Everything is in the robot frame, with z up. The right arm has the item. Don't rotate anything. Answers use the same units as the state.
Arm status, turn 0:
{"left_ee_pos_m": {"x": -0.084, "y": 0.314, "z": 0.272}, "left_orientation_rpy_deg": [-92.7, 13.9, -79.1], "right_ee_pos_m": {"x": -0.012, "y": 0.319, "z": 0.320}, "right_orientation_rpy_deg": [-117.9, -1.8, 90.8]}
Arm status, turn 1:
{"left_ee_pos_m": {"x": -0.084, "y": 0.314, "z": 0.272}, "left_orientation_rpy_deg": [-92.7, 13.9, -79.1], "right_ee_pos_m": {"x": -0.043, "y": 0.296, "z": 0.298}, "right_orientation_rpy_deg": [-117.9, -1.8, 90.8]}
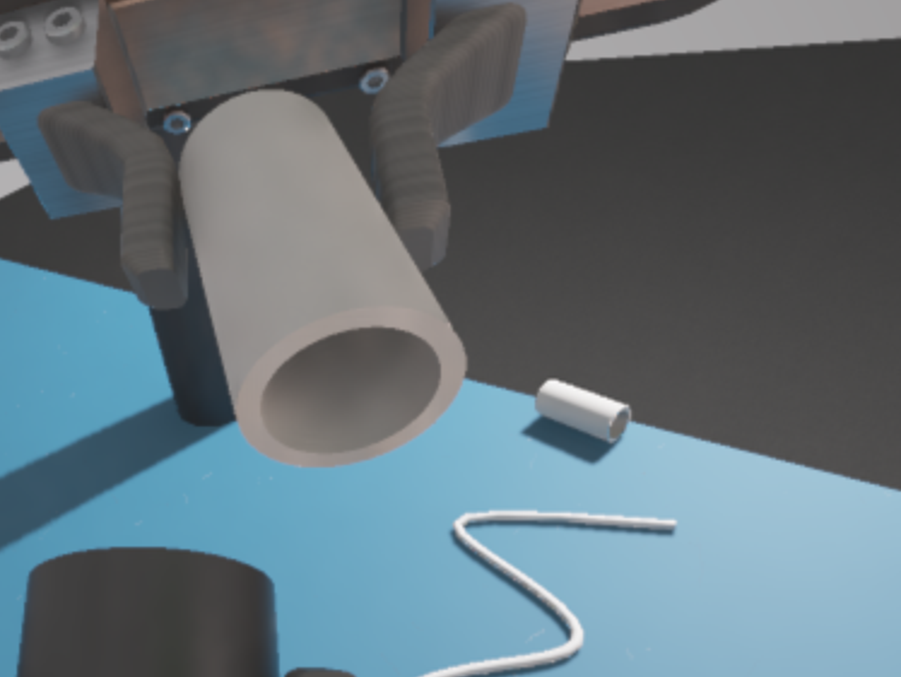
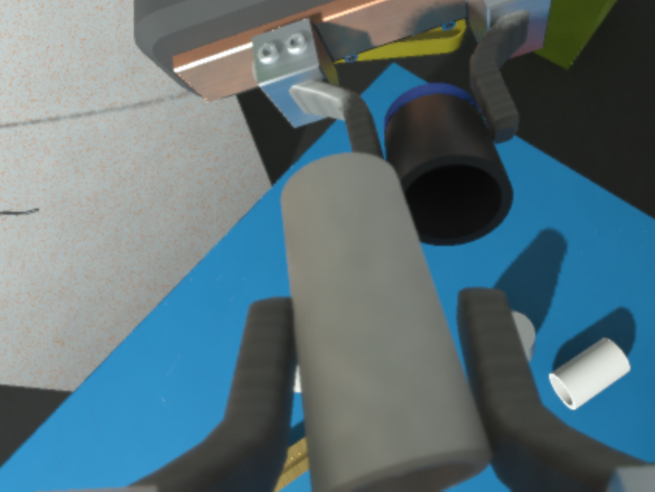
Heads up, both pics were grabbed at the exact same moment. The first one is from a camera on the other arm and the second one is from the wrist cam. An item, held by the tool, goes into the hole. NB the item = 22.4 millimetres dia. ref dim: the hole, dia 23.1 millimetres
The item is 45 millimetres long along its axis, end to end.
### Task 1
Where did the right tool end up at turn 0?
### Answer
{"x": -0.012, "y": 0.319, "z": 0.320}
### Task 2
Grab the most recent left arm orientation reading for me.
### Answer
[-92.7, 13.9, -79.1]
